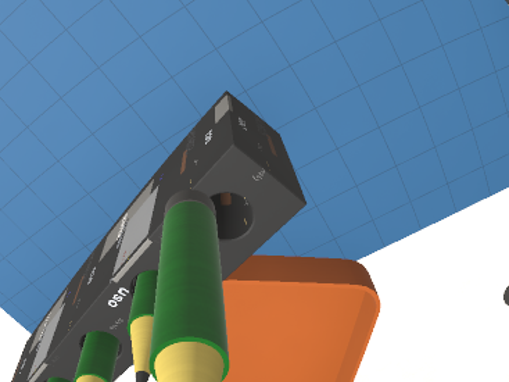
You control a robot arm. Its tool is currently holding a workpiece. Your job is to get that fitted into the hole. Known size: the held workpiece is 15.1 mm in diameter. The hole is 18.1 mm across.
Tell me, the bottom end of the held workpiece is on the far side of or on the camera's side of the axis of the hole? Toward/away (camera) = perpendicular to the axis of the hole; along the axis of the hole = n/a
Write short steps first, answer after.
Leading end at (190, 210), hole at (226, 217)
Gap along the axis ≈ 10.4 mm
Pushed straight in, it lands at (191, 195)
Its miss has a component of 22.3 px towards the camera
Scale that way ≈ 2.69 px/mm
Offset = 22.3 / 2.69 = 8.3 mm
Answer: camera's side
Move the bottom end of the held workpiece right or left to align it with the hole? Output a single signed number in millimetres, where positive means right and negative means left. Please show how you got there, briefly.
Leading end at (190, 210), hole at (226, 217)
Gap along the axis ≈ 10.4 mm
Pushed straight in, it lands at (191, 195)
Its miss has a component of 35.1 px left
Scale that way ≈ 3.08 px/mm
Offset = 35.1 / 3.08 = 11.4 mm
Answer: 11.4
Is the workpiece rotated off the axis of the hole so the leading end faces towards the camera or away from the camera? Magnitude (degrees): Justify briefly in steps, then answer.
If it were straight, the workpiece would be seen about 29° from end-on
It's seen about 26° from end-on
Its tail end leans 29 - 26 = 3° towards the camera, so its leading end points away from the camera
Answer: 3° away
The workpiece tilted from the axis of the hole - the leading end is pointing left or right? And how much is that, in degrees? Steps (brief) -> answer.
Leading end at (190, 210)
50 mm back along its center line: (189, 317)
If it were straight, that would be at (181, 325)
The difference has a component of 8.8 px right
At about 4.71 px/mm, that's 8.8 / 4.71 = 1.9 mm
Its tail end leans asin(1.9 / 50) = 2° that way, so its leading end points left
Answer: 2° left
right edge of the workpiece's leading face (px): (211, 210)
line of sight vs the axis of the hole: 30°
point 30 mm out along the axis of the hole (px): (229, 272)
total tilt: 3°
